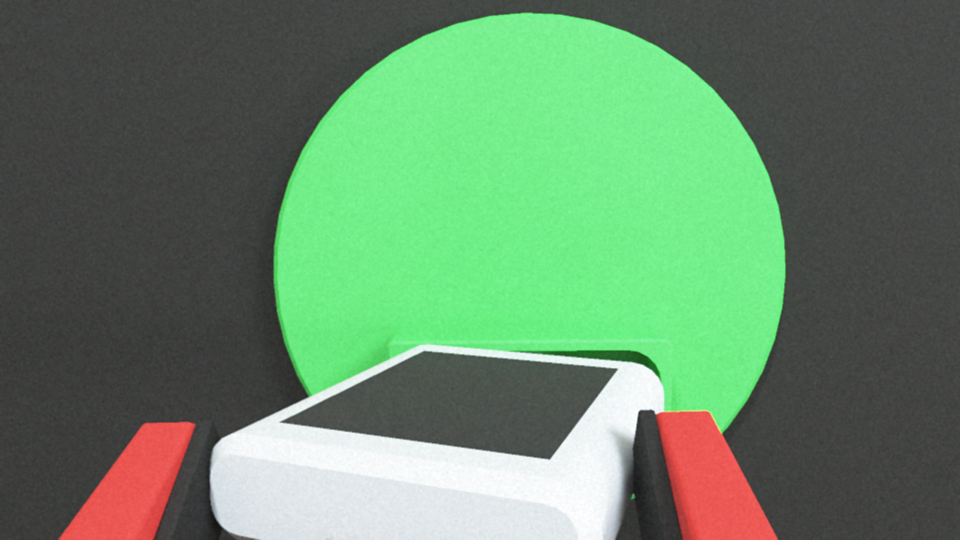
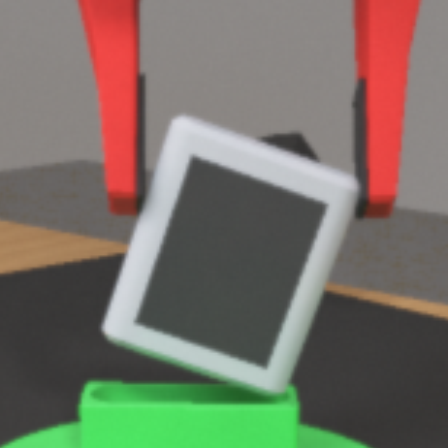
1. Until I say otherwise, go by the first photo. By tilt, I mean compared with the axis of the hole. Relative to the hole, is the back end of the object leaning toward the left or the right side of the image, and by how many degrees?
Toward the left side, 19 degrees
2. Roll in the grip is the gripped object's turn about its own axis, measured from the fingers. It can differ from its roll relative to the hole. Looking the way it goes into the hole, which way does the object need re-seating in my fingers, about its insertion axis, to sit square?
Counterclockwise
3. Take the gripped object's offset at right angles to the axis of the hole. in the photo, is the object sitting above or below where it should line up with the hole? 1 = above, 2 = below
1
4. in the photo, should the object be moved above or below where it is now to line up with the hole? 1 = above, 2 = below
2
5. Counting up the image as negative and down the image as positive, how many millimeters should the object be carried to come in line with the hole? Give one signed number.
+2.2 mm
